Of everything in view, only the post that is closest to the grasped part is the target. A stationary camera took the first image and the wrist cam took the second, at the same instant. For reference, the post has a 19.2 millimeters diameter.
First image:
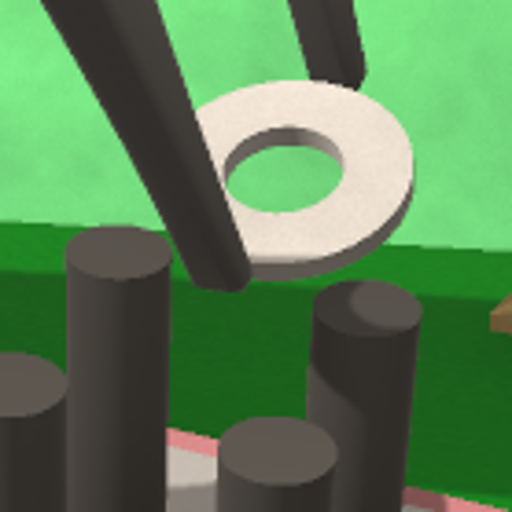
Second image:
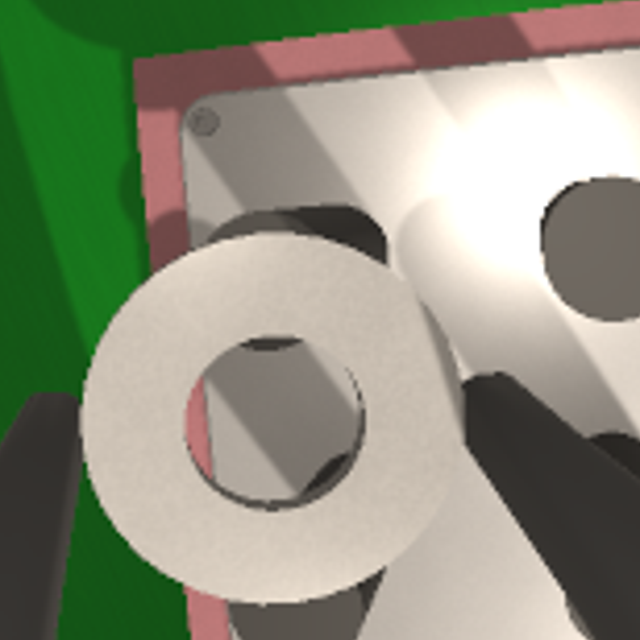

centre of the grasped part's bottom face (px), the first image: [285, 188]
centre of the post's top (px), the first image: [367, 307]
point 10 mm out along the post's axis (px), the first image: [371, 258]
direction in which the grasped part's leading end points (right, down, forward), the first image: [0.09, 0.60, 0.80]
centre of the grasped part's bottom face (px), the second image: [272, 416]
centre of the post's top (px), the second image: [263, 281]
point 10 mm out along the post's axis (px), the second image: [245, 287]
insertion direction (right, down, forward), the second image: [0.22, 0.03, 0.97]
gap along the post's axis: 23.0 mm
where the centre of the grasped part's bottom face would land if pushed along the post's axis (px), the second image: [309, 384]
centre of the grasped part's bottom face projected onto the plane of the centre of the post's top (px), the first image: [279, 303]

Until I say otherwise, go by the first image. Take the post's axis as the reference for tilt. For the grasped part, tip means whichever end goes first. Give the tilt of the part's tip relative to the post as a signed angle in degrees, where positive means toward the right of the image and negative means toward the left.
+7.4°

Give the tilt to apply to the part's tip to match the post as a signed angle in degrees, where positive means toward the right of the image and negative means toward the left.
-7.4°

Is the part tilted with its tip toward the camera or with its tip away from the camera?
It's tilted 16.1° with its tip away from the camera.

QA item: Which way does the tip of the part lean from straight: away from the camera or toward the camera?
The tip leans 16.1° away from the camera.

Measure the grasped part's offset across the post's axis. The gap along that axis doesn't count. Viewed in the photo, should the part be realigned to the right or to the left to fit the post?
Right

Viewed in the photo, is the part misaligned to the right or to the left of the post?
Left

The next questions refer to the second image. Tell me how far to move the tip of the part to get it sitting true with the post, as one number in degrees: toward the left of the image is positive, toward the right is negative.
-17.6°

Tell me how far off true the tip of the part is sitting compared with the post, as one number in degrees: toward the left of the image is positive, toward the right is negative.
17.6°
